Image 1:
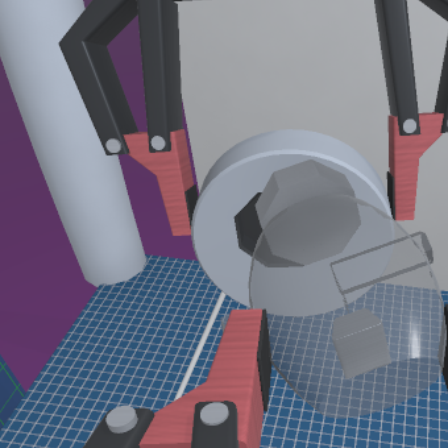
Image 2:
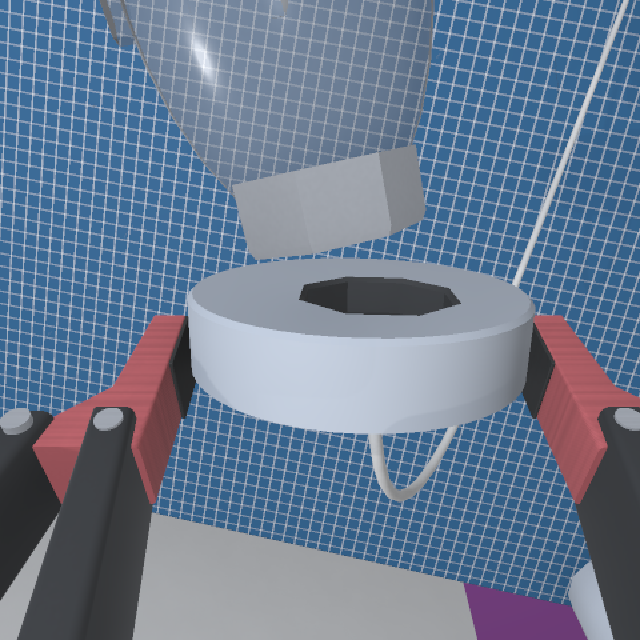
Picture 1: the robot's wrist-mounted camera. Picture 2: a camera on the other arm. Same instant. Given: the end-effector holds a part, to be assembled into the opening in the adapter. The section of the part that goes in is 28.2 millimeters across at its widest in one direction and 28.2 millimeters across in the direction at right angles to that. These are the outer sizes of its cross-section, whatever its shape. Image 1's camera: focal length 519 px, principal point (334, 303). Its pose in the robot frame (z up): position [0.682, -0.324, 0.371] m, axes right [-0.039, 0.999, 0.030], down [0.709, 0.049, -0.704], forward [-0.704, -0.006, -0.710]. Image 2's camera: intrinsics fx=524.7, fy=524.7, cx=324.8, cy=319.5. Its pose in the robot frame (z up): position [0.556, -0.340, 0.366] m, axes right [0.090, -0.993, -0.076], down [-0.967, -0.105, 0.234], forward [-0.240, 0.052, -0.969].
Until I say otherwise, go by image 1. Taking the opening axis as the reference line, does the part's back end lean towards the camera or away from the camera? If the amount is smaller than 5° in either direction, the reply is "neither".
neither

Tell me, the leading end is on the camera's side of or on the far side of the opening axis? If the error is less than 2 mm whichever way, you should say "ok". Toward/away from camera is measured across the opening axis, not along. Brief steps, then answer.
Image 1: leading end at (303, 203), opening at (281, 231)
Image 2: leading end at (333, 236), opening at (377, 293)
Let g be the gap along the axis, d the offset away from image 1's camera, and s the offset to the right in image 1
s ≈ 6.8 mm
In image 1 it looks -9.2 mm out along the axis: 0.57 g + 0.82 d - 0.03 s = -9.2
In image 2 it looks 9.0 mm out along the axis: 0.97 g + 0.24 d + 0.01 s = 9.0
Solving: g = 14.4 mm, d = -21.0 mm
Answer: Camera's side
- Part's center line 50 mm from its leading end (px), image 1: (348, 310)
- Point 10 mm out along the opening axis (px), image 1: (280, 248)
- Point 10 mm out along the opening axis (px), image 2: (379, 245)
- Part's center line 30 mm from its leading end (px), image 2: (292, 38)
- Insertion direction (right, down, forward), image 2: [-0.01, 0.96, 0.29]
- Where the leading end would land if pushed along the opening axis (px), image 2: (332, 319)
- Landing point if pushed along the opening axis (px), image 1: (304, 180)
